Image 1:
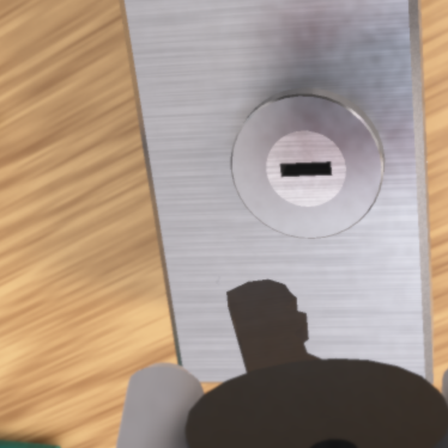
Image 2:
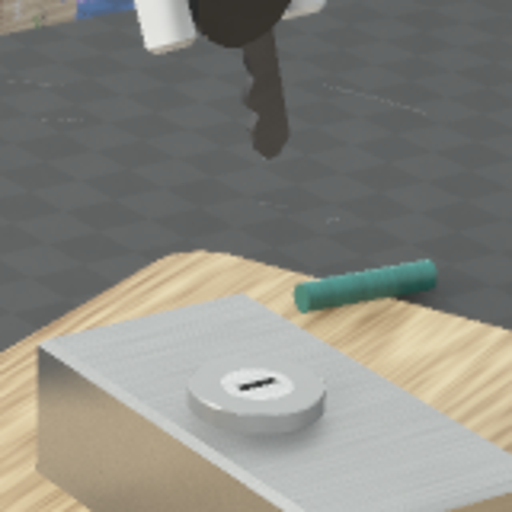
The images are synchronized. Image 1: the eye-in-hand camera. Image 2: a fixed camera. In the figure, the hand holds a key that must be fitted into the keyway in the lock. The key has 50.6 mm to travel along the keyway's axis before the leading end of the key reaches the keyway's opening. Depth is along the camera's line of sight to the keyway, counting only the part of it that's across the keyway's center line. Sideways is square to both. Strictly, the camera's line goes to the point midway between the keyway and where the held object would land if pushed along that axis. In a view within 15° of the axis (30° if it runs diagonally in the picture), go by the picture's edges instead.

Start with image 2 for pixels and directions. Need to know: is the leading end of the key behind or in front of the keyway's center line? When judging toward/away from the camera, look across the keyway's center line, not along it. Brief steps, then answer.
Image 2: leading end at (270, 155), keyway at (257, 384)
Image 1: leading end at (259, 287), keyway at (305, 169)
Let g be the gap along the axis, d the offset away from image 2's camera, and s the offset to the right in image 2
s ≈ 0.3 mm
In image 2 it looks 45.3 mm out along the axis: 0.91 g + 0.42 d = 45.3
In image 1 it looks 16.8 mm out along the axis: 0.36 g + 0.91 d - 0.19 s = 16.8
Solving: g = 50.4 mm, d = -1.4 mm
So: In front
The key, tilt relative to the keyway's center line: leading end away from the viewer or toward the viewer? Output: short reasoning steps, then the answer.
If it were straight, the key would be seen about 70° from end-on
It's seen about 52° from end-on
Its tail end leans 70 - 52 = 18° toward the viewer, so its leading end points away from the viewer
So: Away
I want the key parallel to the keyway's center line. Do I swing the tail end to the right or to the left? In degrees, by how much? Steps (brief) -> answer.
Leading end at (270, 155)
30 mm back along its center line: (250, 30)
If it were straight, that would be at (278, 7)
The difference has a component of 27.4 px to the left
At about 5.18 px/mm, that's 27.4 / 5.18 = 5.3 mm
Its tail end leans asin(5.3 / 30) = 10° that way, so its leading end points to the right
So: 10° right
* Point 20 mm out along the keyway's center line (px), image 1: (289, 210)
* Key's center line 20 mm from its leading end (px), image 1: (282, 344)
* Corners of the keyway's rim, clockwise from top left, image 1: (279, 163), (331, 161), (332, 175), (281, 177)
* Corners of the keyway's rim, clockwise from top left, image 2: (234, 386), (272, 377), (279, 381), (242, 391)
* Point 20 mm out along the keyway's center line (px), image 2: (261, 294)
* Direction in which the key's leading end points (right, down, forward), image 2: [0.14, 0.64, 0.75]
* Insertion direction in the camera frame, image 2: [-0.04, 0.85, 0.53]
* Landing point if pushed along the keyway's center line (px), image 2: (258, 387)
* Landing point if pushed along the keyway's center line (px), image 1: (308, 161)
